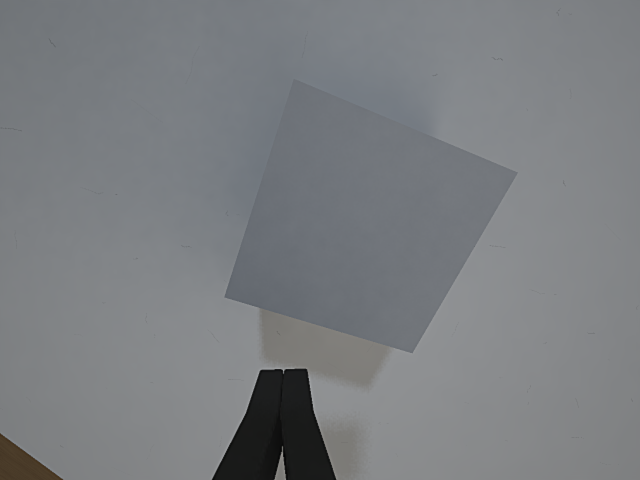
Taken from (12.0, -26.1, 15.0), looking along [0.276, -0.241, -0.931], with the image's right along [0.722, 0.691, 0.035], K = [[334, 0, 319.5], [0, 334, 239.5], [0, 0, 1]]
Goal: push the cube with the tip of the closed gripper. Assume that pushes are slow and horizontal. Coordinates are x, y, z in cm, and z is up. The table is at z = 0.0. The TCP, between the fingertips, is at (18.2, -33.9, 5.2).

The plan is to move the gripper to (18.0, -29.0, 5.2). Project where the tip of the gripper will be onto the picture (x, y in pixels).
(376, 304)

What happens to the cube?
It slides, and turns counterclockwise by about 20° (seen from above).

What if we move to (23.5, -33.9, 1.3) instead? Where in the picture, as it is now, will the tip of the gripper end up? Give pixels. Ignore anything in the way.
(364, 383)

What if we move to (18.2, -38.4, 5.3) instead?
(212, 453)
